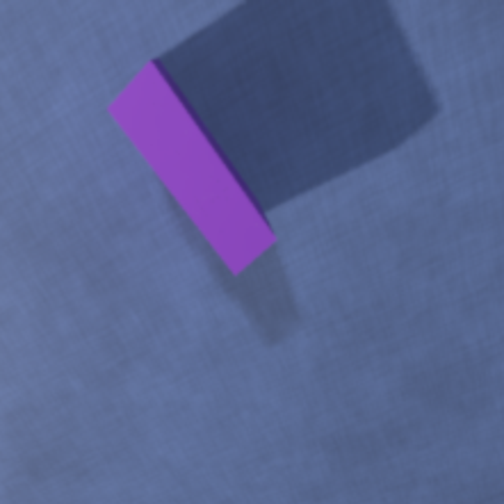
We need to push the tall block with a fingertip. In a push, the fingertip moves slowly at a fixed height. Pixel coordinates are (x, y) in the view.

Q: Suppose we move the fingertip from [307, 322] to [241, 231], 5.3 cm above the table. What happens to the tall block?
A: It slides along with almost no turn.
